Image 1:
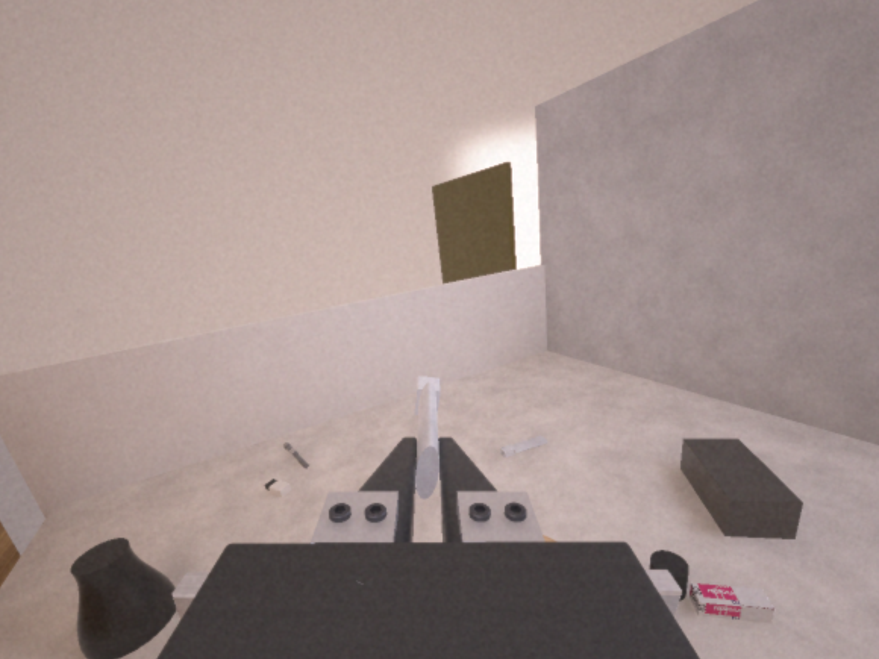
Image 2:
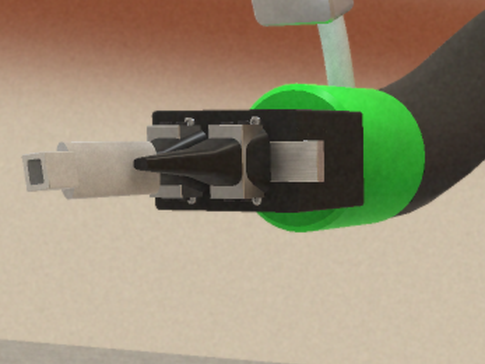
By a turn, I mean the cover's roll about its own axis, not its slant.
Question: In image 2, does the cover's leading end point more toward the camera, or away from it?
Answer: Toward
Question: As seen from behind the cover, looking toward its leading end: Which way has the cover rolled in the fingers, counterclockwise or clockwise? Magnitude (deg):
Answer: 7° clockwise
